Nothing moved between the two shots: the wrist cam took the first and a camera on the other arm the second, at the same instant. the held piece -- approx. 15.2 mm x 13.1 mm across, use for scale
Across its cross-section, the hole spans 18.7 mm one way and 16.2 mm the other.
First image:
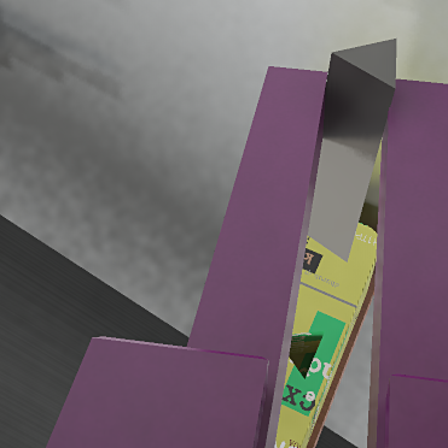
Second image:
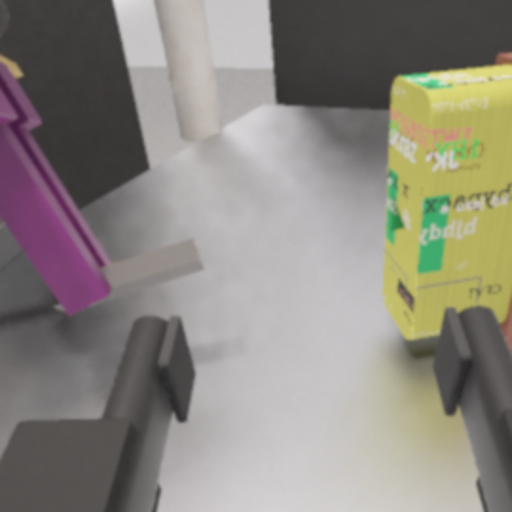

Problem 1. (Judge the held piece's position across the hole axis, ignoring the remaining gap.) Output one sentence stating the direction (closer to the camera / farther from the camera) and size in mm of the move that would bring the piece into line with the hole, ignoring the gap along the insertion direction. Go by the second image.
Move it 6 mm closer to the camera.

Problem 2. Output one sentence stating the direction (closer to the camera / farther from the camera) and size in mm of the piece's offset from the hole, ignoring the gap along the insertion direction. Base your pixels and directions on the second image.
The piece is 6 mm farther from the camera.

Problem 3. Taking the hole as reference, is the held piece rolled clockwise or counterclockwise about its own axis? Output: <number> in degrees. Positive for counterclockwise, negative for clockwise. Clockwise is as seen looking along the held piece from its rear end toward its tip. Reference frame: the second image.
+16

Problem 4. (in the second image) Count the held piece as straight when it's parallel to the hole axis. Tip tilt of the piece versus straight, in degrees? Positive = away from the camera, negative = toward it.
-5°

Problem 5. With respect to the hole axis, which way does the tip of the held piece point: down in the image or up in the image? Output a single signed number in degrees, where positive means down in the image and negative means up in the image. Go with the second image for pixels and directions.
-9

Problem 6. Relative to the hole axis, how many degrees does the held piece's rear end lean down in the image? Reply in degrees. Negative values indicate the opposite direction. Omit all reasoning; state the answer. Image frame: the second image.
+9
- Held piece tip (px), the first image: [332, 235]
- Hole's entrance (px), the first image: [301, 348]
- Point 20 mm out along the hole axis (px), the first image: [303, 331]
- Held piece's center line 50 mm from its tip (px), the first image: [363, 104]
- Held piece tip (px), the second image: [199, 255]
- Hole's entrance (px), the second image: [396, 217]
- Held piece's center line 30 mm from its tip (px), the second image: [133, 276]
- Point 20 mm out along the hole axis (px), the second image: [354, 224]
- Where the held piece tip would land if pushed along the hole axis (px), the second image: [392, 226]
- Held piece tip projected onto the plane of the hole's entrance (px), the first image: [316, 337]
